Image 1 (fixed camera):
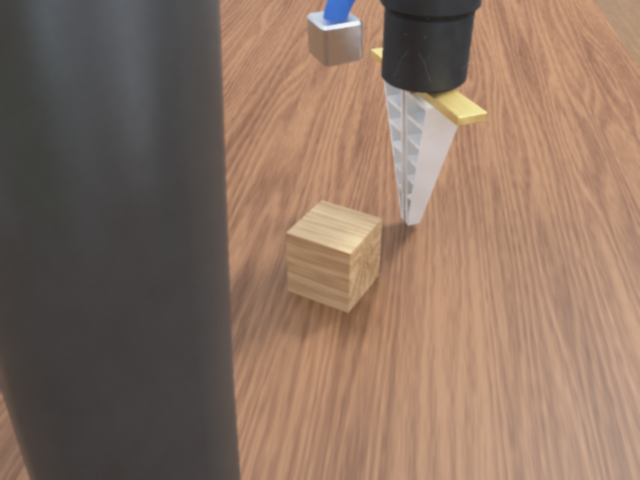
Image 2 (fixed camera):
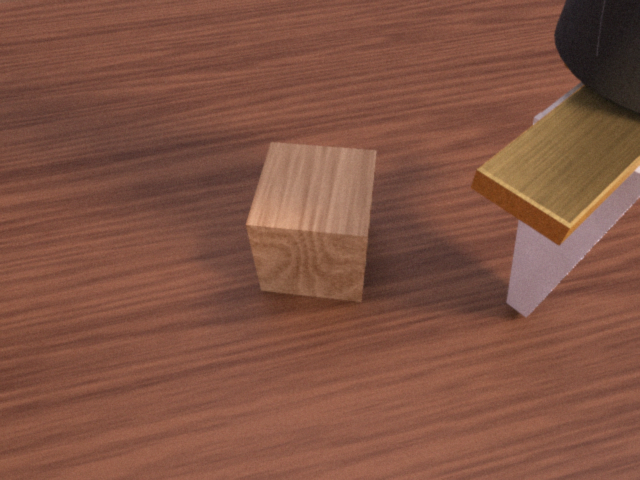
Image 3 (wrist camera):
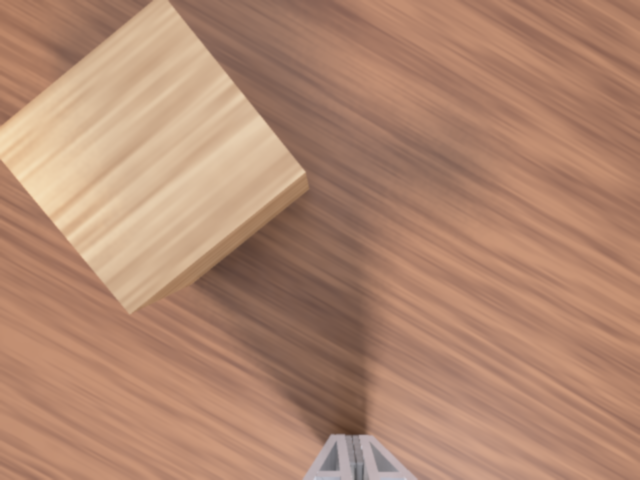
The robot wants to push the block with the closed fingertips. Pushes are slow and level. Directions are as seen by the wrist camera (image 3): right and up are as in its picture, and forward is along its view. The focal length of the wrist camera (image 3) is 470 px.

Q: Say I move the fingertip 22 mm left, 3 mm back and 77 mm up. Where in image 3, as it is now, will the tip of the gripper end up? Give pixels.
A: [273, 182]

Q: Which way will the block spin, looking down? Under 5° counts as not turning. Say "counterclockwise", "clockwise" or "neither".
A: counterclockwise
